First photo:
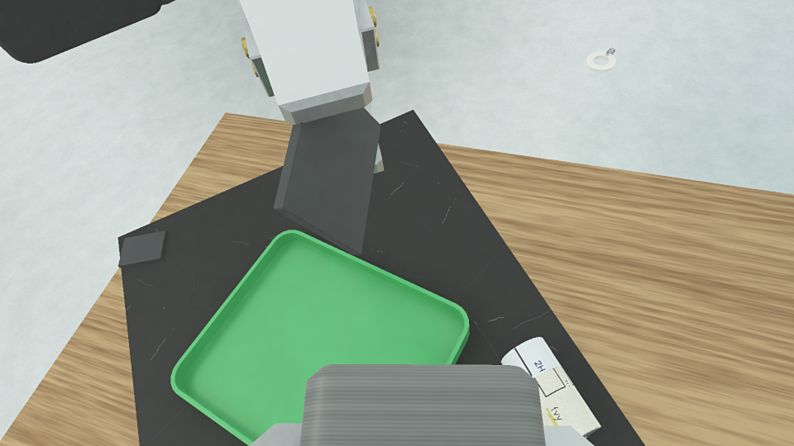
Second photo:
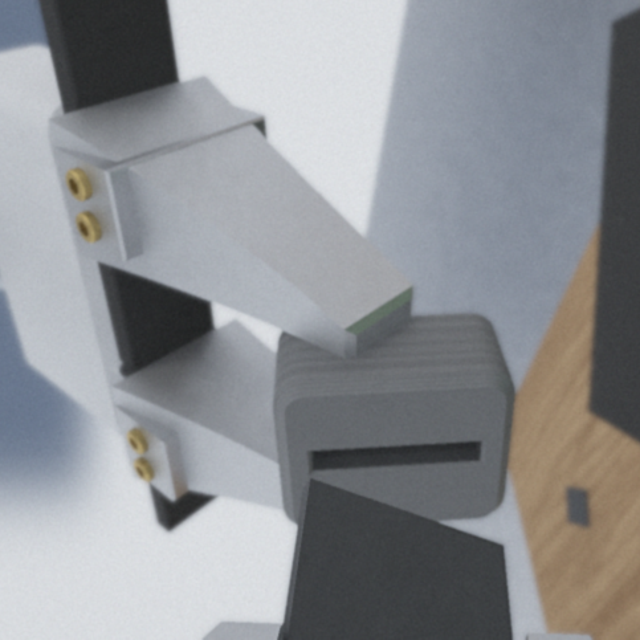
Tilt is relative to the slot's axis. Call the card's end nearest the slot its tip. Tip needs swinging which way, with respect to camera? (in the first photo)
Toward the camera.

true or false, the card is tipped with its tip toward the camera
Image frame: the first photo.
false

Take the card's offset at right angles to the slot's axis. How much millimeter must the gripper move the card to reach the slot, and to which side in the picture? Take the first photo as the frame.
18 mm to the right

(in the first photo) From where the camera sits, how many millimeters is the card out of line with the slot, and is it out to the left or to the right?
18 mm, to the left

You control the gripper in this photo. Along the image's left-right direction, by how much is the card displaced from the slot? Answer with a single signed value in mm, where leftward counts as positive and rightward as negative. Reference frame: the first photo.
+18 mm

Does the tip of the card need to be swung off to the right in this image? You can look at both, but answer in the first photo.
Yes.
